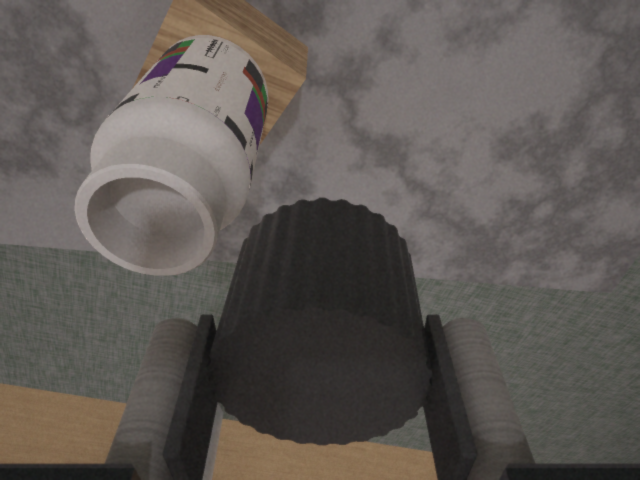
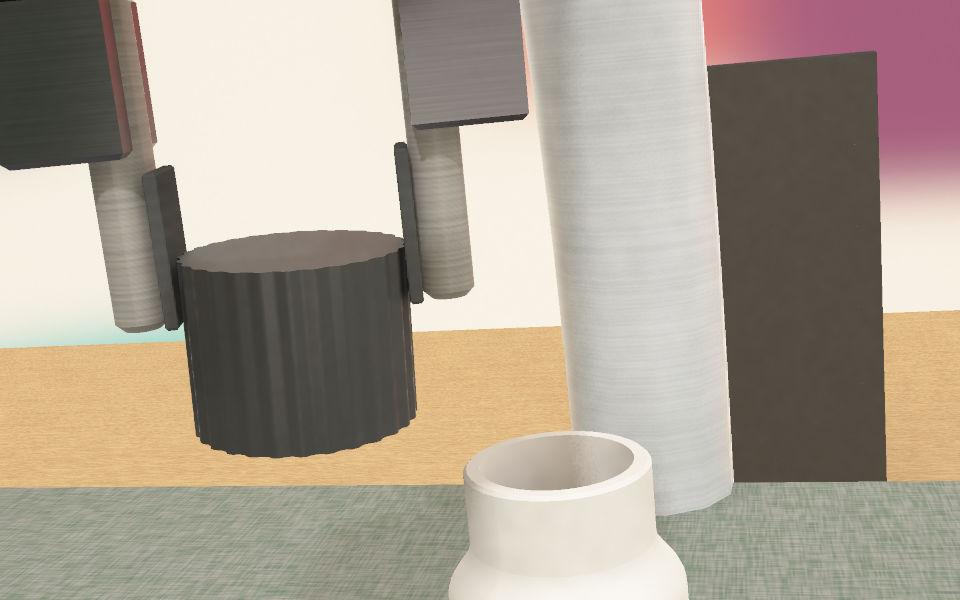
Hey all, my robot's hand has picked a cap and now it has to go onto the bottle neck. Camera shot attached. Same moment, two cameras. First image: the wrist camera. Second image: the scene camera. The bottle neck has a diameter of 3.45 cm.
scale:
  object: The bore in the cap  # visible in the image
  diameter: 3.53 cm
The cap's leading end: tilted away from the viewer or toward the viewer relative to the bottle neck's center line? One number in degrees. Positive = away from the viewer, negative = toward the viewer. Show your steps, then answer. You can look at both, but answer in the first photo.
Leading end at (324, 270)
30 mm back along its center line: (318, 381)
If it were straight, that would be at (326, 384)
The difference has a component of 1.3 px toward the viewer
At about 3.53 px/mm, that's 1.3 / 3.53 = 0.4 mm
Its rear end leans asin(0.4 / 30) = 1° that way, so its leading end points away from the viewer
Answer: 1
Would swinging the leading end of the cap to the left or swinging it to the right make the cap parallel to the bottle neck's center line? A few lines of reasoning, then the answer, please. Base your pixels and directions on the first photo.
Leading end at (324, 270)
30 mm back along its center line: (318, 381)
If it were straight, that would be at (326, 384)
The difference has a component of 8.2 px to the left
At about 5.44 px/mm, that's 8.2 / 5.44 = 1.5 mm
Its rear end leans asin(1.5 / 30) = 3° that way, so its leading end points to the right
Answer: left
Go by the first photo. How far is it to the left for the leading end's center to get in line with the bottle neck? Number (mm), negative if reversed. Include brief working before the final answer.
Leading end at (324, 270), bottle neck at (146, 226)
Gap along the axis ≈ 12.4 mm
Pushed straight on, it lands at (324, 237)
Its miss has a component of 175.3 px to the right
Scale that way ≈ 4.07 px/mm
Offset = 175.3 / 4.07 = 43.1 mm
Answer: 43.1
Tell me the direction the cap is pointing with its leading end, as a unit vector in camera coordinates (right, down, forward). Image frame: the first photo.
[0.04, -0.60, 0.80]
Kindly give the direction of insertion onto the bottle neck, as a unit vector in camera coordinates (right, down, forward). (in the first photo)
[0.00, -0.63, 0.78]
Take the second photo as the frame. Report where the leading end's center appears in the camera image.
(307, 418)
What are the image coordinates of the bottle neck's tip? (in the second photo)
(556, 461)
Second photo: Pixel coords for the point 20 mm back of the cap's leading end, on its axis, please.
(298, 310)
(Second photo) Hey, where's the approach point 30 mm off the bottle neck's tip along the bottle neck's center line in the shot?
(542, 300)
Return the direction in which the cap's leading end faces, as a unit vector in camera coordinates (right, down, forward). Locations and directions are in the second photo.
[0.05, 0.97, 0.22]
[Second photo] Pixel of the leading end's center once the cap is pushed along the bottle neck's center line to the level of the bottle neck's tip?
(316, 482)
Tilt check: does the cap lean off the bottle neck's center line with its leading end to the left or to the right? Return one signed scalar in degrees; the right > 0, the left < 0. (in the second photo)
-3
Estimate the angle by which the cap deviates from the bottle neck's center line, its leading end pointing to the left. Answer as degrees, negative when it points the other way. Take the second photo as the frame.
3
